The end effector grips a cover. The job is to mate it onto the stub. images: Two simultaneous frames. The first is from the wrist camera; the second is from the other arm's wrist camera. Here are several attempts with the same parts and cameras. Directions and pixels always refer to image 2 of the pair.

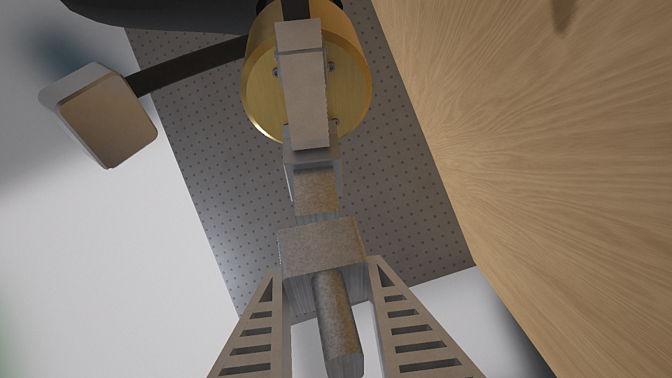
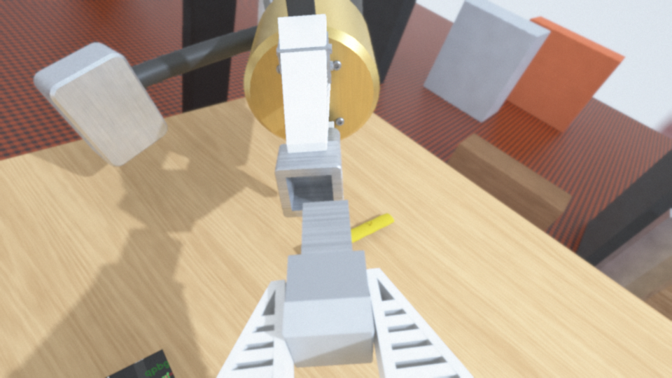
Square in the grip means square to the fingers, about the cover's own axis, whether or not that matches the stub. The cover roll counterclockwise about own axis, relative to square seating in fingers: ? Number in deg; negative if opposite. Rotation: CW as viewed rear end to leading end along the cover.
-0.1

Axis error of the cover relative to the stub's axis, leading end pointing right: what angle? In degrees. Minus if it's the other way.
-1.5
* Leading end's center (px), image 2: [310, 193]
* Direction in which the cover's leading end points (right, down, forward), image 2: [0.02, 0.64, -0.76]

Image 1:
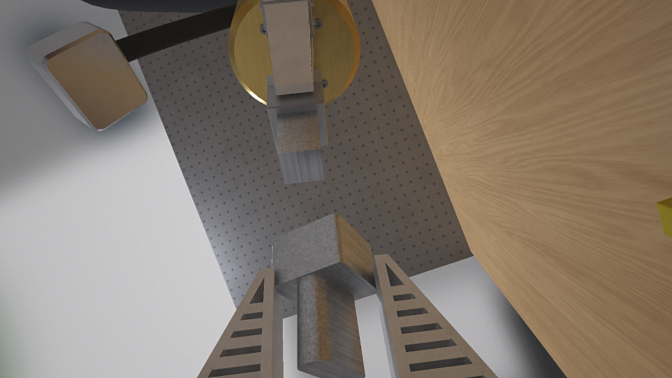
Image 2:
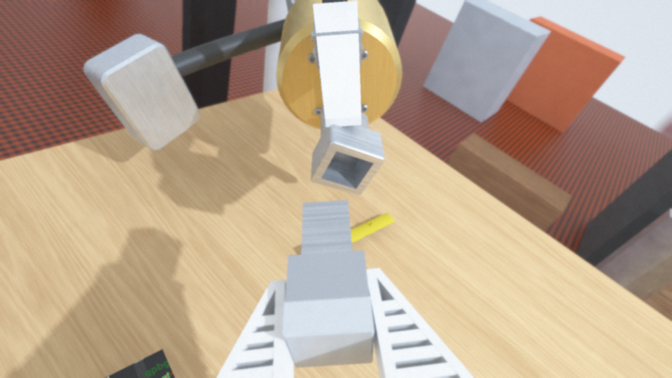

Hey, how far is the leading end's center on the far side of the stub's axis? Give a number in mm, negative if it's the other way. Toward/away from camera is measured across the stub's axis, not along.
5

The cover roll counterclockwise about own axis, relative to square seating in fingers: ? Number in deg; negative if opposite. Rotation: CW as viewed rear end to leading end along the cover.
26.8

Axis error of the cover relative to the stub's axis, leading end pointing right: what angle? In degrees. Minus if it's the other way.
-1.8
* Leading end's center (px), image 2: [346, 171]
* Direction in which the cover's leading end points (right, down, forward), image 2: [0.01, 0.73, -0.68]

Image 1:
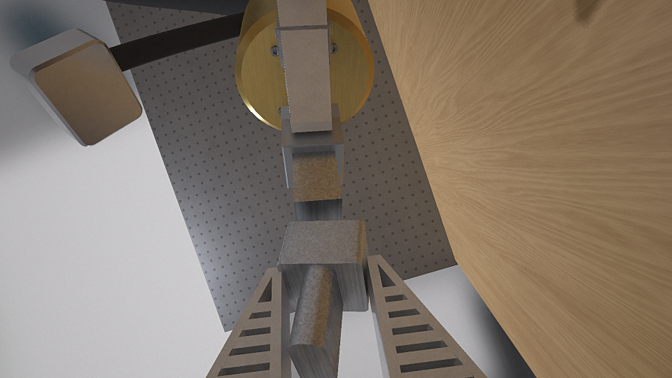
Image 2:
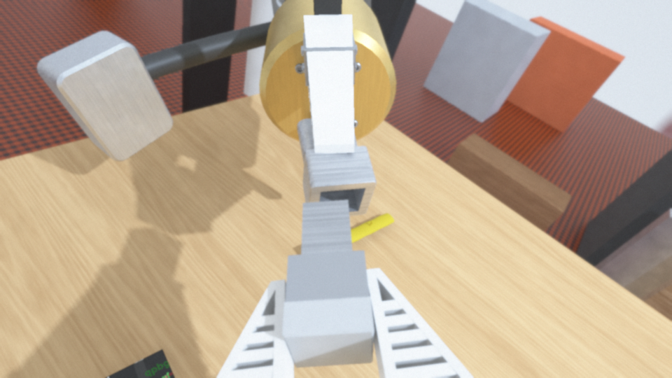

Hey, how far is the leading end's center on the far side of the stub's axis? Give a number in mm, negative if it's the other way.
3

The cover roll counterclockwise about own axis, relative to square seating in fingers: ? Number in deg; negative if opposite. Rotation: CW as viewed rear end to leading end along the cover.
4.1

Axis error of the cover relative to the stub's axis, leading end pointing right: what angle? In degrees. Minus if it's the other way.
7.3
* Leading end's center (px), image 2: [340, 202]
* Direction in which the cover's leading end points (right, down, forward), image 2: [0.17, 0.83, -0.53]
